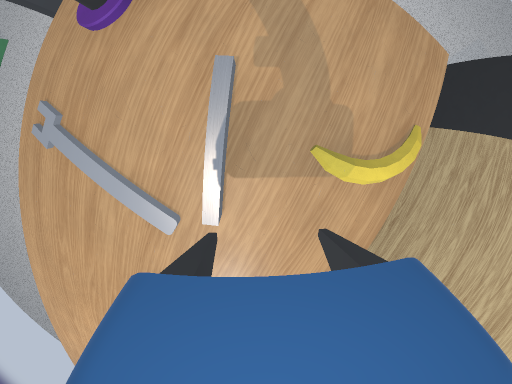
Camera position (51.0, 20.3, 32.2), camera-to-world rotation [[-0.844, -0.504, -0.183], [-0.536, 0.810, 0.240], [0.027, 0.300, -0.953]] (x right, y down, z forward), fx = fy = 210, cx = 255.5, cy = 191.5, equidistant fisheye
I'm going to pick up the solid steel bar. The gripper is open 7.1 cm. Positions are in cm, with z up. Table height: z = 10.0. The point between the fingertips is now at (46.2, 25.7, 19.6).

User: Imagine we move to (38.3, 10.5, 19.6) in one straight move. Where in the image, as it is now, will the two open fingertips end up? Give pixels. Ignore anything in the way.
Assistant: (417, 122) and (463, 133)

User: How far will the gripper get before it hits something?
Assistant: All the way

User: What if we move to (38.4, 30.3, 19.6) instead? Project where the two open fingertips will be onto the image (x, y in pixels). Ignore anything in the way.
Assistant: (272, 312) and (345, 303)

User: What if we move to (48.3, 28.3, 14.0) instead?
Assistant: (194, 217) and (268, 216)

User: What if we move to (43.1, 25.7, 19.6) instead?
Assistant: (255, 256) and (347, 249)

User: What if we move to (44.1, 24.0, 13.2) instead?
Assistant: (253, 200) and (324, 198)
